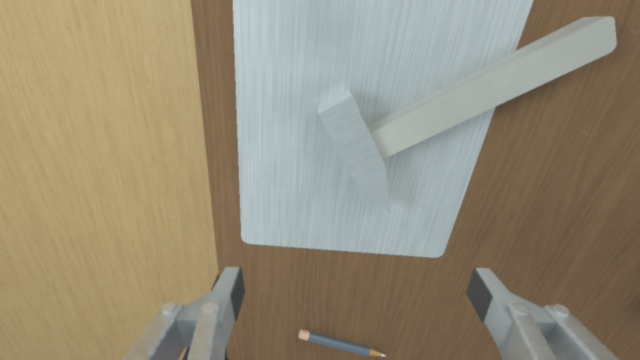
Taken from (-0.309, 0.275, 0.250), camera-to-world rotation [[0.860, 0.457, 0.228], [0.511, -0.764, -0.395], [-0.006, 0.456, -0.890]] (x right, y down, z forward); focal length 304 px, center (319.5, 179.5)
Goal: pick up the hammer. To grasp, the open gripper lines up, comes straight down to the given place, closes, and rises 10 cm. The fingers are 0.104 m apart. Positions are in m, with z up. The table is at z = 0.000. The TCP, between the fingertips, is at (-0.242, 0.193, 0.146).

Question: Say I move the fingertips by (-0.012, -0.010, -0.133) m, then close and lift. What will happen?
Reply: A finger hits the hammer on the way in.

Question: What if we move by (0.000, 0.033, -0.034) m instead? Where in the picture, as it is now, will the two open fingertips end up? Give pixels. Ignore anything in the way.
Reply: (285, 189) and (486, 189)

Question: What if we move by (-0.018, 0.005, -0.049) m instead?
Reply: (238, 199) and (416, 200)
